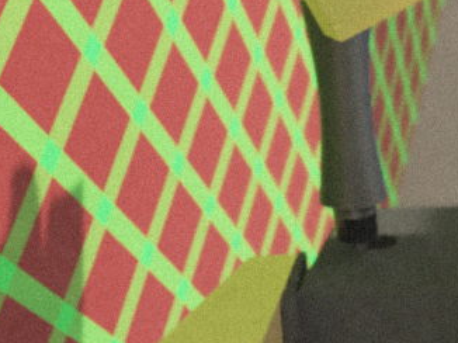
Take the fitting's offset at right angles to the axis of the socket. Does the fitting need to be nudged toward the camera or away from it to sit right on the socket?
Away from it
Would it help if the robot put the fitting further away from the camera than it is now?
Yes
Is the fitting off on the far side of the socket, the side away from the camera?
No
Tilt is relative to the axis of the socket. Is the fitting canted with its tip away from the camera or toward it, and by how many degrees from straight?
Tip away from the camera, 4°
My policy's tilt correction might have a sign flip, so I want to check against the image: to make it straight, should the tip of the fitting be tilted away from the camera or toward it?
The tip should be tilted toward the camera.
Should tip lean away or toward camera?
toward
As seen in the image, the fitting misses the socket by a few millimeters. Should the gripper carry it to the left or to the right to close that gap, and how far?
To the right, 2.3 mm
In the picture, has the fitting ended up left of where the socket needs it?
Yes
